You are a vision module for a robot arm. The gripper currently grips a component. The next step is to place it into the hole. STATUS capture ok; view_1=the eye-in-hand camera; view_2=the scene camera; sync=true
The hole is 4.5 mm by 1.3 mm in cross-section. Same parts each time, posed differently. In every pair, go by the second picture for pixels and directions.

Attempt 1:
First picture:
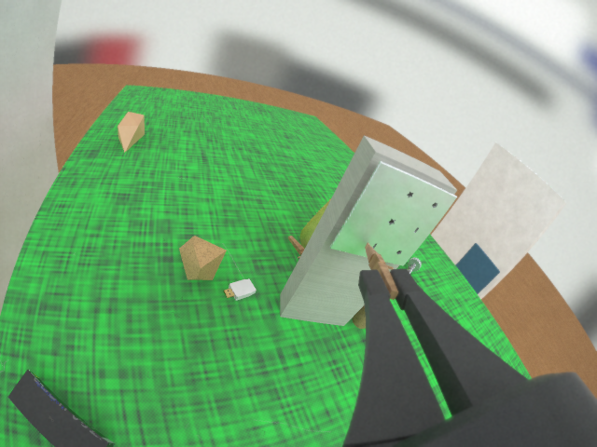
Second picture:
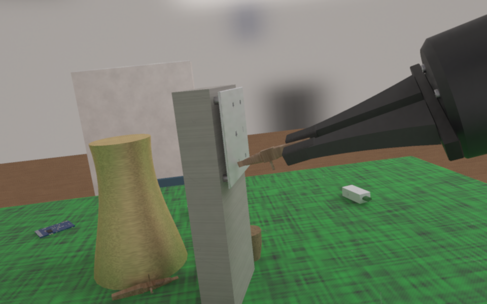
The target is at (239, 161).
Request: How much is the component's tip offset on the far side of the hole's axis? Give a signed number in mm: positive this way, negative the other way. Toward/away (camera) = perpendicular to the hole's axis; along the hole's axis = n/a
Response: -6
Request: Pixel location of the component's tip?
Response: (238, 164)

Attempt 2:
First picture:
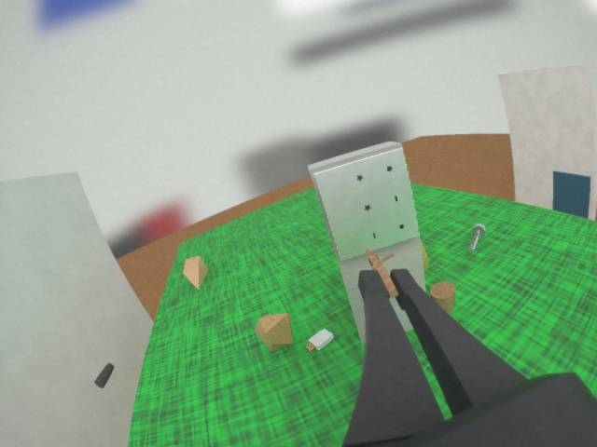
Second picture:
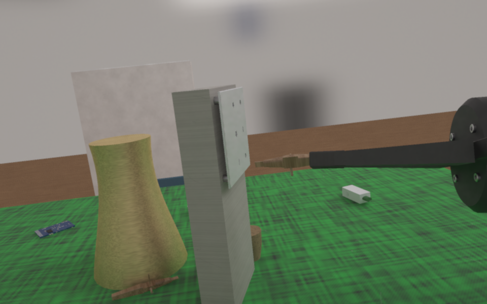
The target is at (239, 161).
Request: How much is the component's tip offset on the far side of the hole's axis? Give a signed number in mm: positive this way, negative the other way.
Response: -8
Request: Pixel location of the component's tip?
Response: (255, 164)

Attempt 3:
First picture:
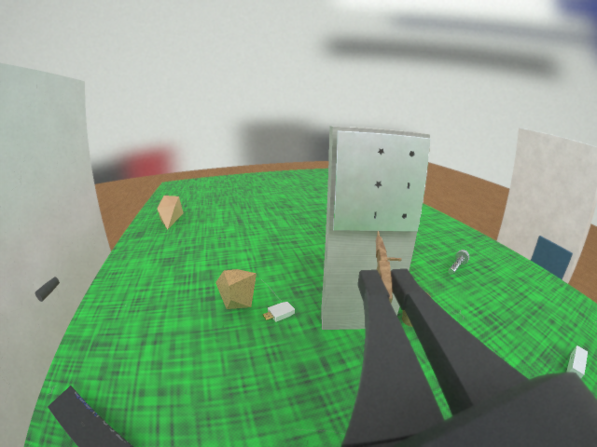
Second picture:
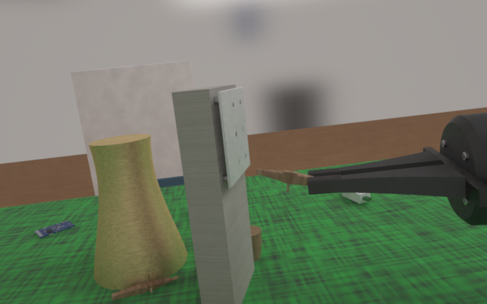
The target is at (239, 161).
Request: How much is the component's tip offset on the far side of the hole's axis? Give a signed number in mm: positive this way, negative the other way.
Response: +1
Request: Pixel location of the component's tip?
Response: (256, 171)

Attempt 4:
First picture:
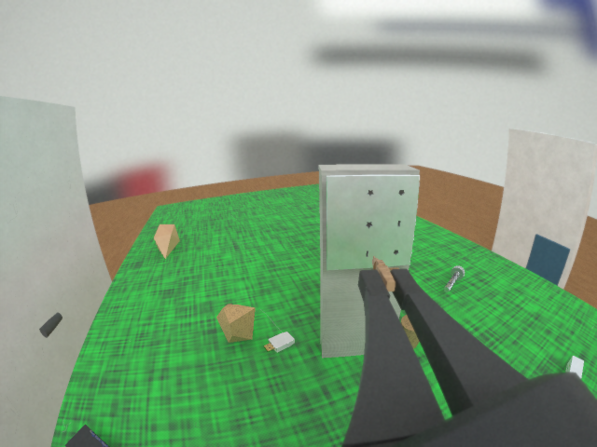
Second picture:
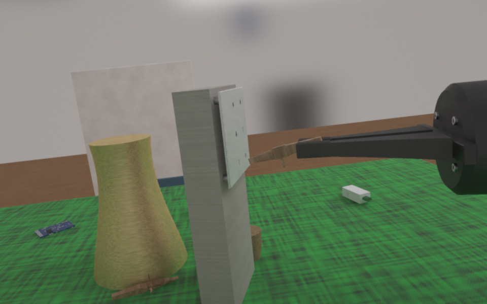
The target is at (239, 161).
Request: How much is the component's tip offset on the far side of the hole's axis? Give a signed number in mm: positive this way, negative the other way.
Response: +3
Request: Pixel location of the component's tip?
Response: (249, 161)

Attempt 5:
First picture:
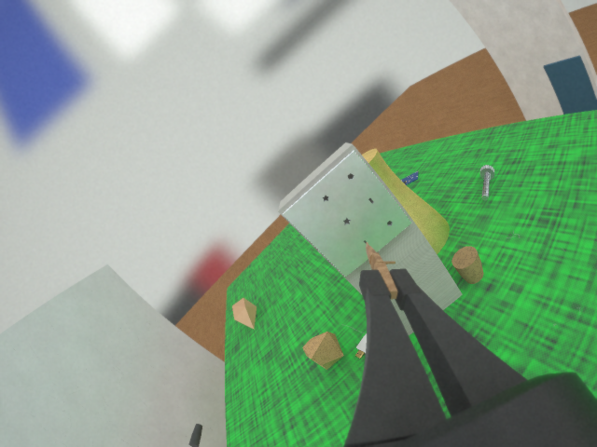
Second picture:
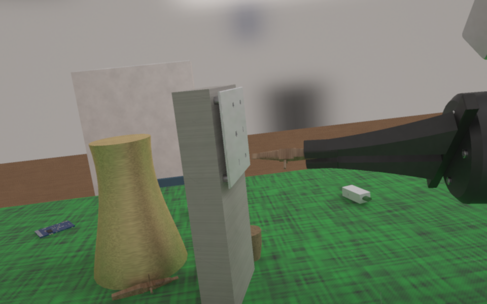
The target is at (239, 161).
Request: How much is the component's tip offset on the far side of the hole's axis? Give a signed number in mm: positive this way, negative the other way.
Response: -1
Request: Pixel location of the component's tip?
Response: (251, 156)
